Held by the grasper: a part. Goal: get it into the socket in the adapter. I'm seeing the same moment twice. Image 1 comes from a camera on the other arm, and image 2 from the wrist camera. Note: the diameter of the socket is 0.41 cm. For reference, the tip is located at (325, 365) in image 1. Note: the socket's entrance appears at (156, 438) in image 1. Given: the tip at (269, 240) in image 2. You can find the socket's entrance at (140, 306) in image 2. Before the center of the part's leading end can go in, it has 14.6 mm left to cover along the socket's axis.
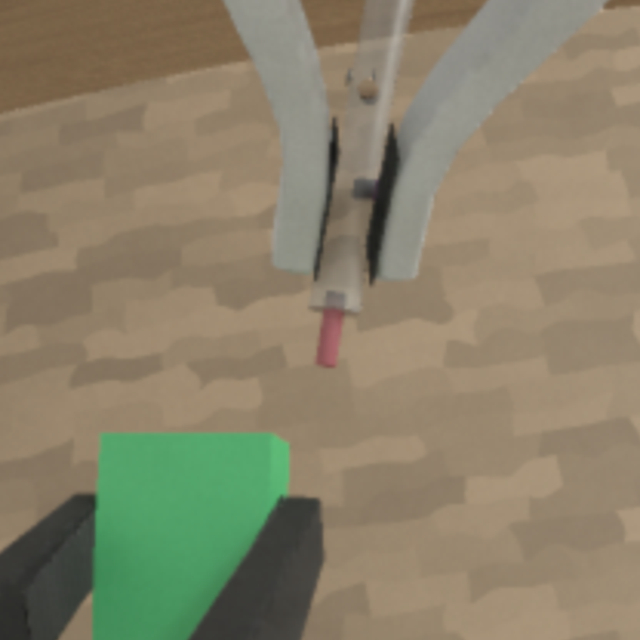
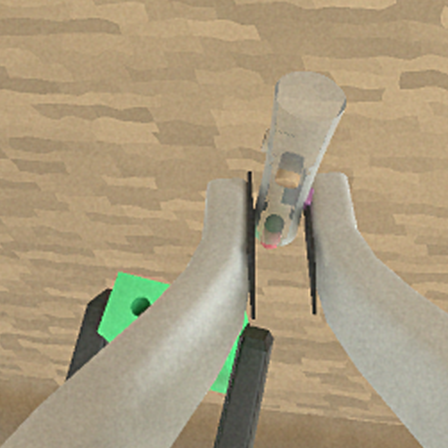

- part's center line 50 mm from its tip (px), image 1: (372, 87)
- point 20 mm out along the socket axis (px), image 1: (165, 311)
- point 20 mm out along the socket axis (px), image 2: (123, 284)
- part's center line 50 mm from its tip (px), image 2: (294, 152)
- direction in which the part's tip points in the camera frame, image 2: [-0.12, 0.40, 0.91]
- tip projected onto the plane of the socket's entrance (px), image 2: (271, 259)
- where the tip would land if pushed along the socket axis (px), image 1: (321, 453)
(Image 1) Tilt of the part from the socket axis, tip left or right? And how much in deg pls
left, 5.5°
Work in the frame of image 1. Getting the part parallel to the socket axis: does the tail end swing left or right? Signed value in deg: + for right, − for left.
-5.5
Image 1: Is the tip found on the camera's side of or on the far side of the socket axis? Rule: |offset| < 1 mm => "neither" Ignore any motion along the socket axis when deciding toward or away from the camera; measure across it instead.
far side
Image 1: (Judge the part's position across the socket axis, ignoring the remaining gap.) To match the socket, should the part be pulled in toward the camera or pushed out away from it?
Pulled in
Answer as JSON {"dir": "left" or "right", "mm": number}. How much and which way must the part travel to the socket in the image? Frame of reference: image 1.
{"dir": "left", "mm": 26.6}
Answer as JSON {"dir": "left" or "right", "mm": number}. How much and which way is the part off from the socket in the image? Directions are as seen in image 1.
{"dir": "right", "mm": 26.6}
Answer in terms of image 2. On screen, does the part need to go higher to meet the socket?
No
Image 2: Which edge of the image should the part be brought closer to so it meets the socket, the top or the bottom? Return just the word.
bottom
